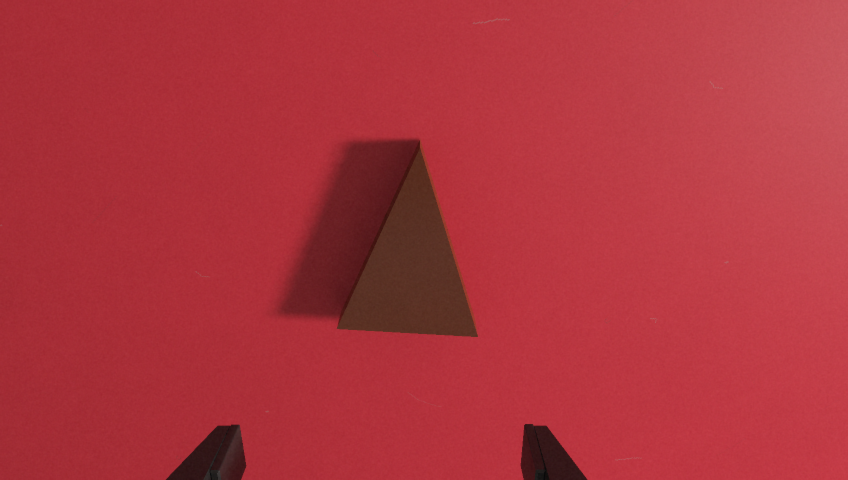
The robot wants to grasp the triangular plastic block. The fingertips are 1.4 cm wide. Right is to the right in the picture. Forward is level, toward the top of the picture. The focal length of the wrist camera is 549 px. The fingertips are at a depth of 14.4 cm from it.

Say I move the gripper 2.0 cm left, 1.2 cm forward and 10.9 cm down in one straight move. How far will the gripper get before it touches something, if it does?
About 9.7 cm

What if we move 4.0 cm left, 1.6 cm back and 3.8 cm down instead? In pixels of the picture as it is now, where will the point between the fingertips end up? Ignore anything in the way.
[273, 399]
